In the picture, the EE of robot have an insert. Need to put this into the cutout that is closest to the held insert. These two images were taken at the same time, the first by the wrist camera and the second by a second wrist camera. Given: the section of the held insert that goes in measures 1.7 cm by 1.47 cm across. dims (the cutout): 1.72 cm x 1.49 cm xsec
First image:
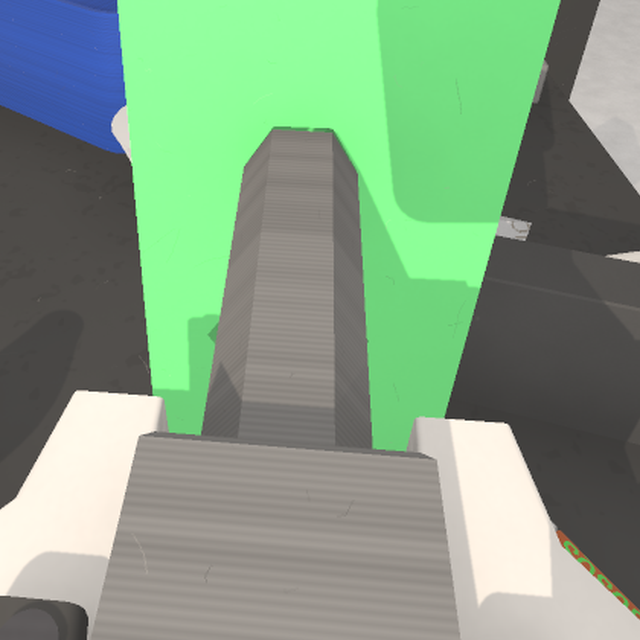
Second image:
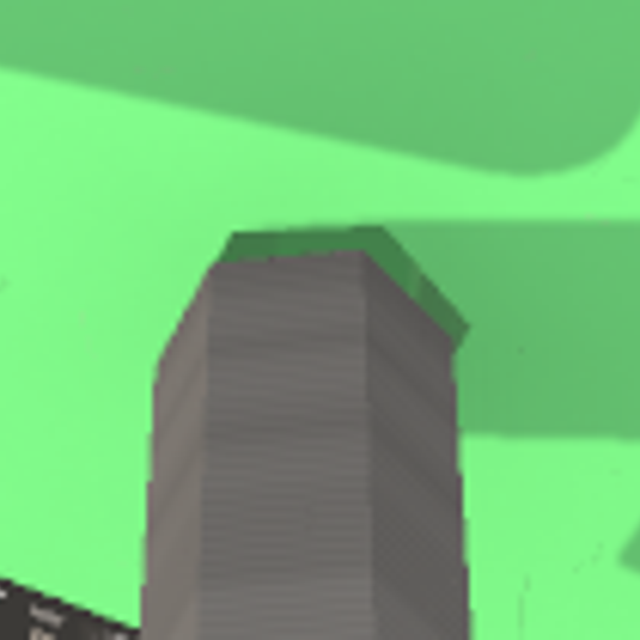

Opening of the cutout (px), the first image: (300, 169)

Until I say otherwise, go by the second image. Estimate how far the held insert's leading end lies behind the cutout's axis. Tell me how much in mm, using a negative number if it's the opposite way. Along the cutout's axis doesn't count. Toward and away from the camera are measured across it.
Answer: -0.3

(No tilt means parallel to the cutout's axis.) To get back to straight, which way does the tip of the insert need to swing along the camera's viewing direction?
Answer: Away from the camera

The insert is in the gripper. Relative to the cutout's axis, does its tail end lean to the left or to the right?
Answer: Right
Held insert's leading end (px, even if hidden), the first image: (300, 166)
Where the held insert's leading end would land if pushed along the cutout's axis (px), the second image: (304, 327)
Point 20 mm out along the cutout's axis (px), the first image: (303, 261)
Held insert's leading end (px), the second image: (303, 339)

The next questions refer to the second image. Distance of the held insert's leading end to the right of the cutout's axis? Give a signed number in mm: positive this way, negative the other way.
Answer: -1.0

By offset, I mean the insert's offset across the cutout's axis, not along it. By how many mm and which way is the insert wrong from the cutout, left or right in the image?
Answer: 1.0 mm left
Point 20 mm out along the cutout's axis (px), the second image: (302, 630)
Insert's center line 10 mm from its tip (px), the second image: (303, 490)
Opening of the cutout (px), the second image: (321, 333)
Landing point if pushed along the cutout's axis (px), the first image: (300, 163)

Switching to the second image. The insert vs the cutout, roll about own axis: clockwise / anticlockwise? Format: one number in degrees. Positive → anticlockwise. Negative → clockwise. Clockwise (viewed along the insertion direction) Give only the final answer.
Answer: 1.1

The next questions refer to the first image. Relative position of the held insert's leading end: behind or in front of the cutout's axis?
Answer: In front

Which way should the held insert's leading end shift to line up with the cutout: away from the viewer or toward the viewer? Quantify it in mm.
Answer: 1.0 mm away
